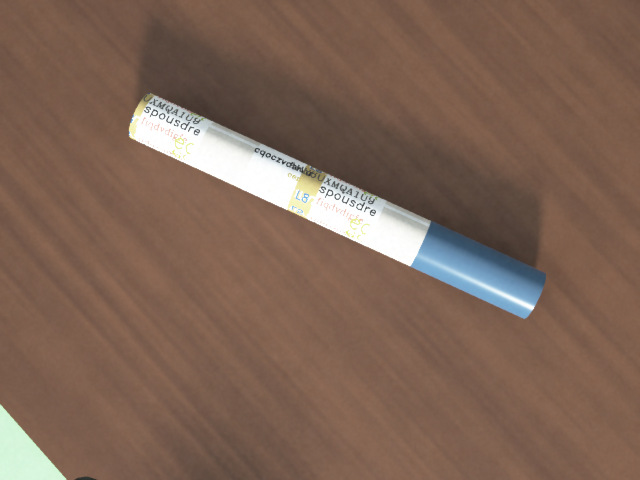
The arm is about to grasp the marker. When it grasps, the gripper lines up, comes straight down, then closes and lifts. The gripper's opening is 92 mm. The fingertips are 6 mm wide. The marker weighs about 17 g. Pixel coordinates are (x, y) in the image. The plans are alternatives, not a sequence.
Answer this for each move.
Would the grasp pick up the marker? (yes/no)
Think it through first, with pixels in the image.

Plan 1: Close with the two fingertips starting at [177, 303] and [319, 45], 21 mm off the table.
Way in: clear.
Between the pads: nothing. They close 5 mm short of it.
Answer: no

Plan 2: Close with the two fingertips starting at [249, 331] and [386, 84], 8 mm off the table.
Way in: clear.
The fingers overlap it by 8 mm from their tips.
Width at the pads: 15 mm
Once gripped, the pads press on it head-on.
Weight: about 17 g
Center of mass: [336, 205], 5 mm horizontally from the middle of where it's gripped
The pads can hold that.
Answer: yes
